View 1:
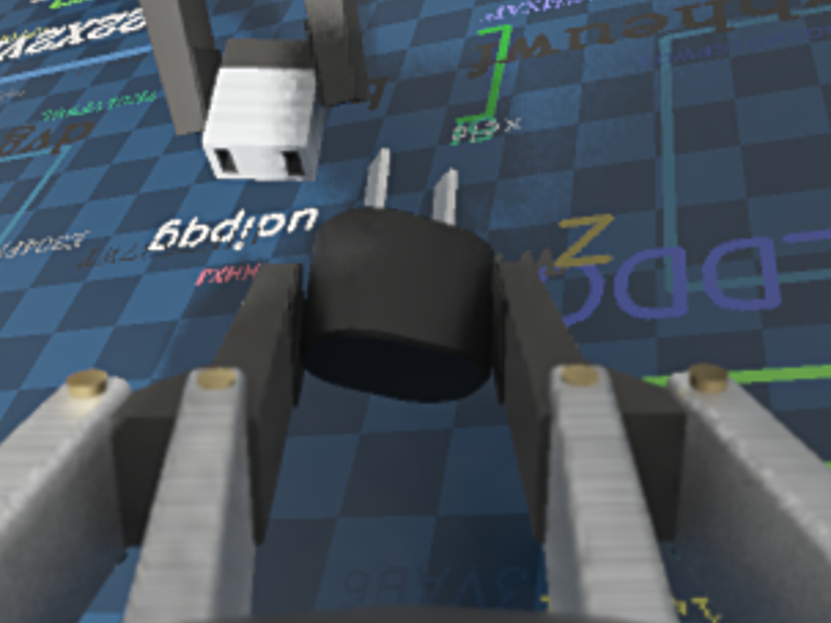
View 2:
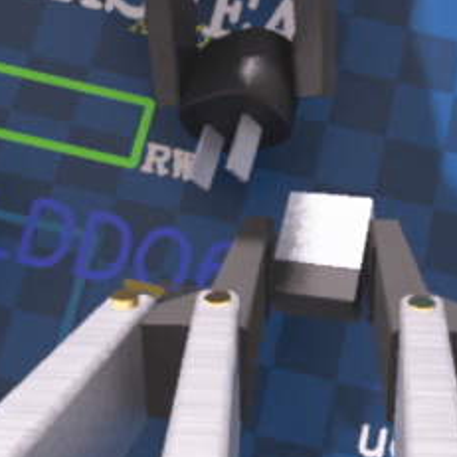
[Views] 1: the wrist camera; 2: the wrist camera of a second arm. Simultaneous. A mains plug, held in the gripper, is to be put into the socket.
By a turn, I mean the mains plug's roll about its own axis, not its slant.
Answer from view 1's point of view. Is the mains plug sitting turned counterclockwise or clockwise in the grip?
clockwise
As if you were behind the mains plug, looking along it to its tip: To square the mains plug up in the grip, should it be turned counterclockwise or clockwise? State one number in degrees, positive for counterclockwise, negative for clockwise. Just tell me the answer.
+22.0
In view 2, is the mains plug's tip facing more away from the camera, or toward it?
toward
